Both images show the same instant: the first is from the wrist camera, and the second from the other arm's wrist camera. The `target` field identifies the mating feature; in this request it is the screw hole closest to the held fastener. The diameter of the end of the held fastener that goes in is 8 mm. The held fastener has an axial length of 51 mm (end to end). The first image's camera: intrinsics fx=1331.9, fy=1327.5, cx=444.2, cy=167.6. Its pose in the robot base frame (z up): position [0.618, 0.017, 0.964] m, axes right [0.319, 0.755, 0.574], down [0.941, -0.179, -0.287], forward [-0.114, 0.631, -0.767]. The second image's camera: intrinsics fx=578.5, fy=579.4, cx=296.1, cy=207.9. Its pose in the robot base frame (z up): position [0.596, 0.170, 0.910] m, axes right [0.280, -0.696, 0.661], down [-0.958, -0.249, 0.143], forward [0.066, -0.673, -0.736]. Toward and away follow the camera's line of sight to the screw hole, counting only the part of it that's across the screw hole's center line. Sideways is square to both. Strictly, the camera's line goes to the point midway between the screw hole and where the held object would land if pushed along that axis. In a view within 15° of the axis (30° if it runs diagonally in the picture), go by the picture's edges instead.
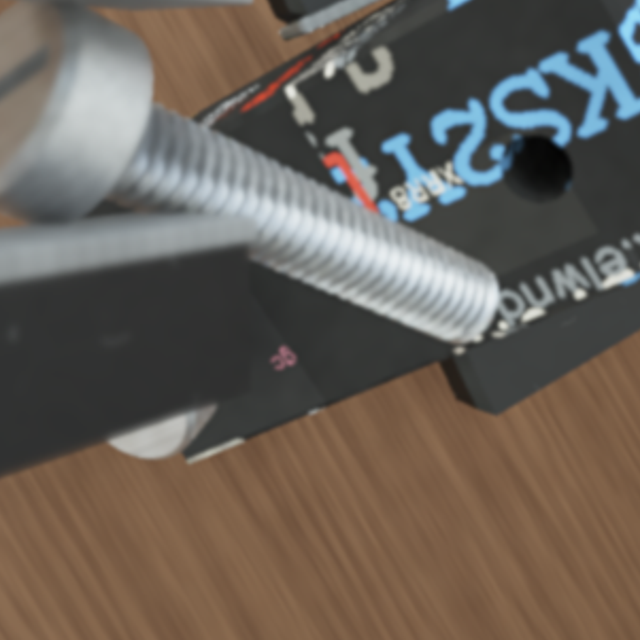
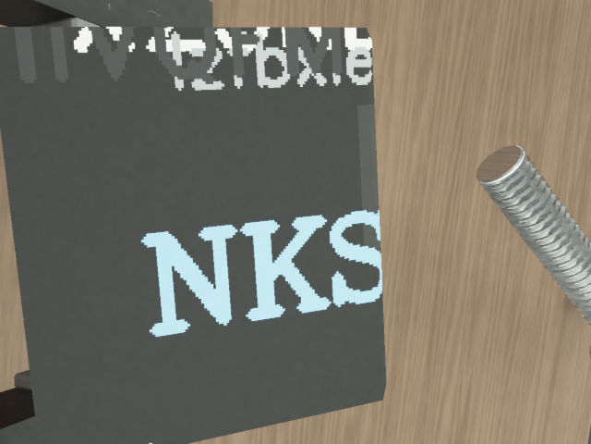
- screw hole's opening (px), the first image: [536, 168]
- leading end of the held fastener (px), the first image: [466, 303]
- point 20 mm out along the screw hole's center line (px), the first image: [487, 249]
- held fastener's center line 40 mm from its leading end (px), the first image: [127, 148]
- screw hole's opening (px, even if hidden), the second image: [321, 189]
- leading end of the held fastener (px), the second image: [498, 162]
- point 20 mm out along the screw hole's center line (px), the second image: [452, 177]
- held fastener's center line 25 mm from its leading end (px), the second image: [580, 272]
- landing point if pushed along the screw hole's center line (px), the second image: [319, 178]
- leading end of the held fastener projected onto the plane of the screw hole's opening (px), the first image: [538, 181]
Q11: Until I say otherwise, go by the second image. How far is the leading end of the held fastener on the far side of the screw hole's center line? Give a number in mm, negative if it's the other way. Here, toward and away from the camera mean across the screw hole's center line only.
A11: 0.4
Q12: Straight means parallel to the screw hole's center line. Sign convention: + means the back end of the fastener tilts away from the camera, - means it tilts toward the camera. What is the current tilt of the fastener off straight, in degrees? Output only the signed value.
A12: +9
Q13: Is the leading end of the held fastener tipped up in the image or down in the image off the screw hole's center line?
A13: up
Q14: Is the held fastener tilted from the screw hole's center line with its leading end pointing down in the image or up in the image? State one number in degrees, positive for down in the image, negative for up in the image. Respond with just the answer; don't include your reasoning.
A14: -49
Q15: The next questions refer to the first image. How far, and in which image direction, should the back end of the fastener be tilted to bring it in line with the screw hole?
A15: 42° to the right
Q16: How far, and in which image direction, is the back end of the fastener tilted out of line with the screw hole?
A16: 42° to the left
